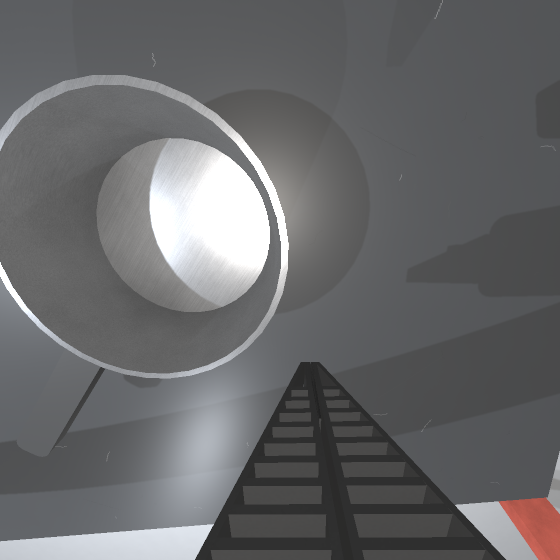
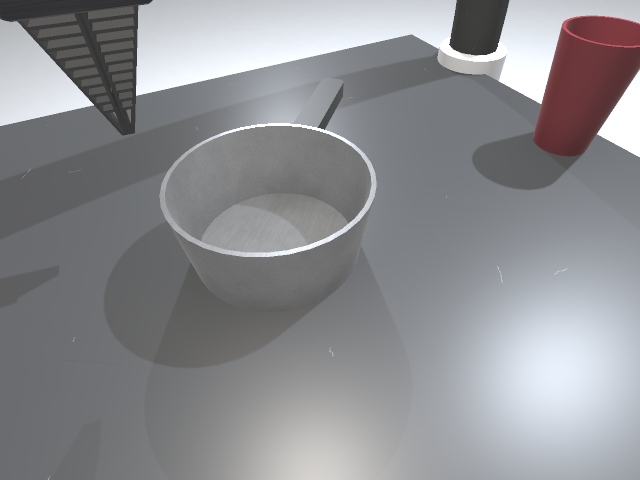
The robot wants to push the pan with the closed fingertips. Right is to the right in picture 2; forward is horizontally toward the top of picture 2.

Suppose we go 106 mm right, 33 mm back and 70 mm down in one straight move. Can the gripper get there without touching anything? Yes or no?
Yes
